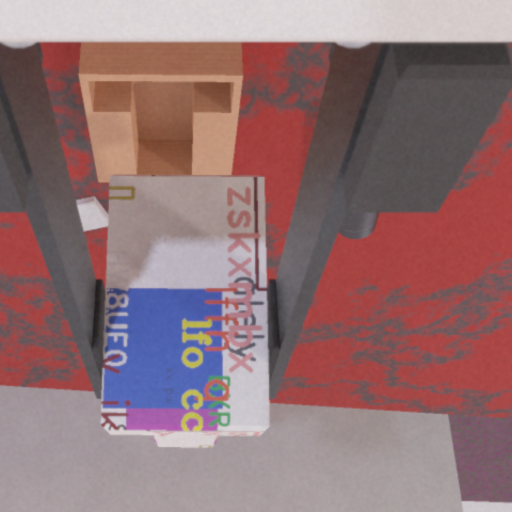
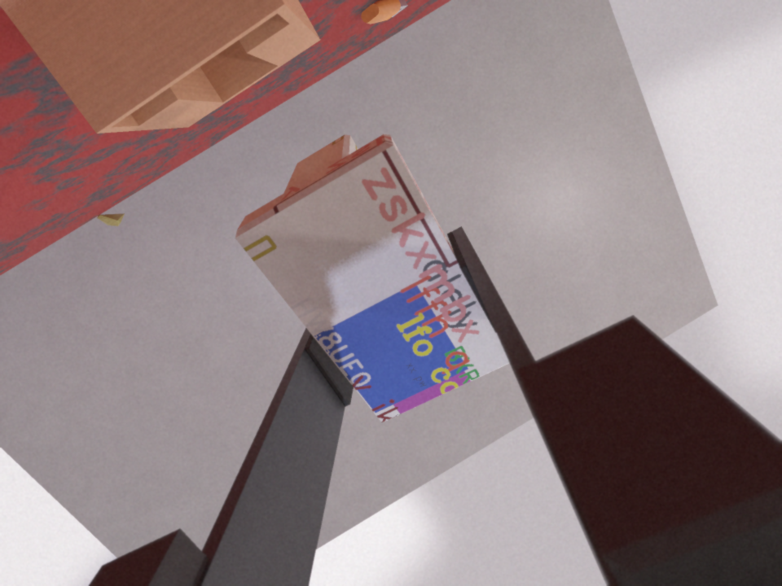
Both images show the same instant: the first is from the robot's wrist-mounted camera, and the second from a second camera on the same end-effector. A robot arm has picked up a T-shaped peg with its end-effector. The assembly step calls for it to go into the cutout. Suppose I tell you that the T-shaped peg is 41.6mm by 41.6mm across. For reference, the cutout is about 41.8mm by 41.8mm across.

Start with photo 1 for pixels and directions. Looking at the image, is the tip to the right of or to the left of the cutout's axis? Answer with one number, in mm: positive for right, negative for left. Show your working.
Tip at [186, 209], cutout at [162, 134]
Gap along the axis ≈ 27.7 mm
Pushed straight in, it lands at [186, 136]
Its miss has a component of 24.1 px right
Scale that way ≈ 3.15 px/mm
Offset = 24.1 / 3.15 = 7.7 mm
Answer: 7.7
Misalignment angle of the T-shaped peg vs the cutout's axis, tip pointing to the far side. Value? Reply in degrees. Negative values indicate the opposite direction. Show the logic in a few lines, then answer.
If it were straight, the T-shaped peg would be seen about 54° from end-on
It's seen about 63° from end-on
Its rear end leans 63 - 54 = 9° to the far side, so its tip points to the near side
Answer: -9
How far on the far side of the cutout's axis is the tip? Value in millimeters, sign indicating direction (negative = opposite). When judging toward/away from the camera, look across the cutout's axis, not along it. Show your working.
Photo 1: tip at [186, 209], cutout at [162, 134]
Photo 2: tip at [315, 165], cutout at [225, 79]
Let g be the gap along the axis, d the offset away from photo 1's camera, and s the offset to the right in photo 1
s ≈ 7.6 mm
In photo 1 it looks 20.8 mm out along the axis: 0.74 g + 0.68 d - 0.02 s = 20.8
In photo 2 it looks 26.9 mm out along the axis: 0.98 g + 0.2 d - 0.05 s = 26.9
Solving: g = 27.7 mm, d = 0.7 mm
Answer: 0.7
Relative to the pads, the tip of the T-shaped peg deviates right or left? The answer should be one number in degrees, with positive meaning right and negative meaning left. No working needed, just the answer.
0
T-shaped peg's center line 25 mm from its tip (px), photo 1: [186, 287]
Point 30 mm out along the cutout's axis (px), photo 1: [161, 214]
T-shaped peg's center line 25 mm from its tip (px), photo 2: [365, 242]
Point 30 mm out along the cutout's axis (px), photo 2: [295, 188]
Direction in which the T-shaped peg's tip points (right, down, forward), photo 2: [-0.49, -0.75, -0.45]
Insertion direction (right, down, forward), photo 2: [-0.50, -0.81, -0.31]
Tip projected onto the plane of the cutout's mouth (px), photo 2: [252, 62]
